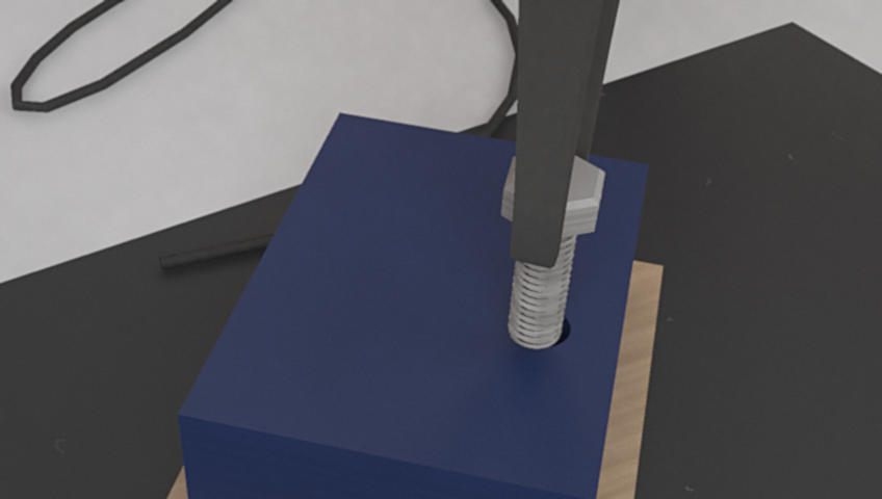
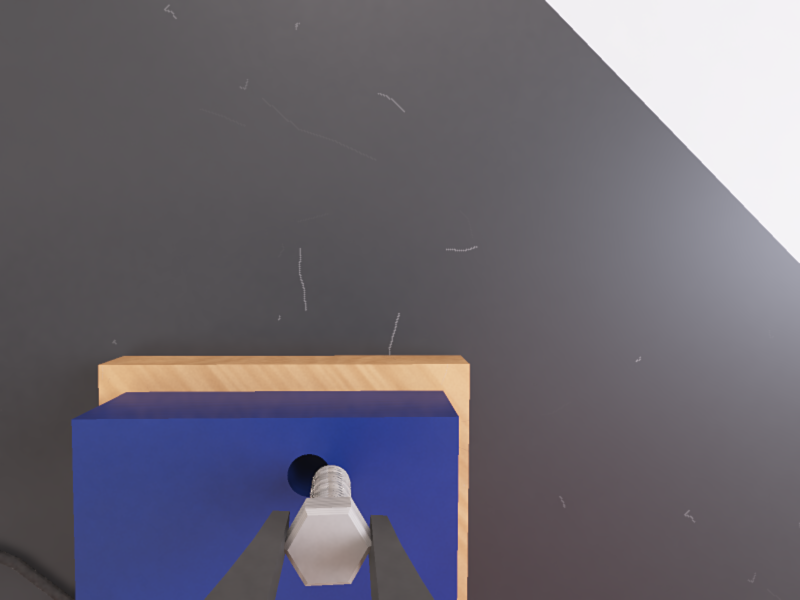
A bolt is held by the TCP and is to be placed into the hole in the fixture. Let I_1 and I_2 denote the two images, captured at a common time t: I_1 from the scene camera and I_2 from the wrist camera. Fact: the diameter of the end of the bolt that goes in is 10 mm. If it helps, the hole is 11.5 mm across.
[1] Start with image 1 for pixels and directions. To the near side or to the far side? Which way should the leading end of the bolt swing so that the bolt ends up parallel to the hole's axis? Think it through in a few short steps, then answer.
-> Leading end at (534, 330)
10 mm back along its center line: (539, 291)
If it were straight, that would be at (539, 289)
The difference has a component of 1.7 px to the near side
At about 3.61 px/mm, that's 1.7 / 3.61 = 0.5 mm
Its rear end leans asin(0.5 / 10) = 3° that way, so its leading end points to the far side
Answer: near side
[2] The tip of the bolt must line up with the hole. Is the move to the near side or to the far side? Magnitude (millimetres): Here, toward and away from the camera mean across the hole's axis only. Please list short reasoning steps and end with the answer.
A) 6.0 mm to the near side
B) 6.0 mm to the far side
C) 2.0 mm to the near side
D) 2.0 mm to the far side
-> Image 1: leading end at (534, 330), hole at (540, 326)
Image 2: leading end at (331, 483), hole at (309, 475)
Let g be the gap along the axis, d the offset away from image 1's camera, and s the offset to the right in image 1
s ≈ -1.1 mm
In image 1 it looks -1.0 mm out along the axis: 0.74 g + 0.67 d = -1.0
In image 2 it looks 6.0 mm across the axis (right is positive): -0.94 d - 0.34 s = 6.0
Solving: g = 4.1 mm, d = -6.0 mm
Answer: B
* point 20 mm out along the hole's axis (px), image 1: (552, 244)
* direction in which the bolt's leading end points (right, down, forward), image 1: [-0.05, 0.74, 0.67]
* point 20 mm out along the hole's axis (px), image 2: (300, 505)
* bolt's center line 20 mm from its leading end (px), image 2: (329, 515)
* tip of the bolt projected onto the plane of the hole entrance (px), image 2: (332, 477)
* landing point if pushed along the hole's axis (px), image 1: (531, 346)
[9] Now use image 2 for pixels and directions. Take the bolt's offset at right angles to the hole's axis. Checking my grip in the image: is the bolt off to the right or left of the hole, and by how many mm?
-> Right, 6.0 mm
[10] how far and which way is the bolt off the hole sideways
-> 6.0 mm right
